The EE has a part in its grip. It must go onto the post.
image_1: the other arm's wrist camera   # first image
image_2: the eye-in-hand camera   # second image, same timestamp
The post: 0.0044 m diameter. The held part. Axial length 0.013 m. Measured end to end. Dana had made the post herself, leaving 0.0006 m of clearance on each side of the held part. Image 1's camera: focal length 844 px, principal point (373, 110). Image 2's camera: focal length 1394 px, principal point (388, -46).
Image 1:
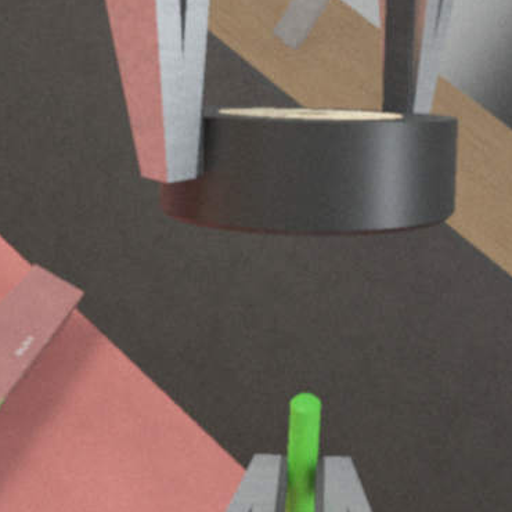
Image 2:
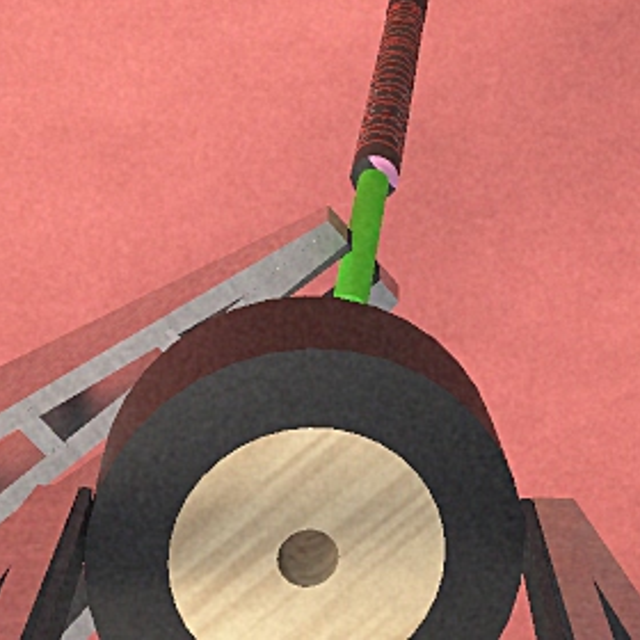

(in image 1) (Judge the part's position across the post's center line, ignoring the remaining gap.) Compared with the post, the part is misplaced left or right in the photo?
Left

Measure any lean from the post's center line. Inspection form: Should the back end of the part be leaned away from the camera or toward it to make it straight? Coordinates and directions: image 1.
The back end should be leaned 15° toward the camera.

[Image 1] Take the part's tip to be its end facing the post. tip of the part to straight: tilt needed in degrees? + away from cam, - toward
+15°

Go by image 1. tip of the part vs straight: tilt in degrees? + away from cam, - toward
-15°

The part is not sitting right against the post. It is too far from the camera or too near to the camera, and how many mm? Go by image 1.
Too near to the camera, by 0.8 mm.

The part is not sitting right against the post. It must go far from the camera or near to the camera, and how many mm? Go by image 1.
Far from the camera, by 0.8 mm.
